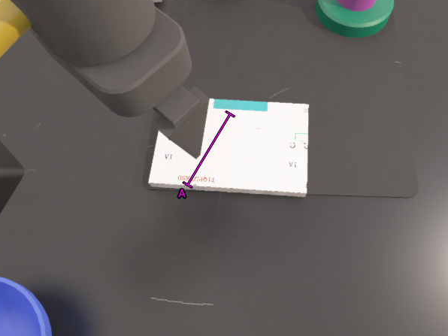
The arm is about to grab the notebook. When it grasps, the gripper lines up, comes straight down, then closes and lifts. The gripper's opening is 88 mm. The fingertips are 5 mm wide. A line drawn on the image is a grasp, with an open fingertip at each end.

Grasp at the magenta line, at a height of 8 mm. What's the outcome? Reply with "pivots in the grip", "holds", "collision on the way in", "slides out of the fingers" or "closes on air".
collision on the way in
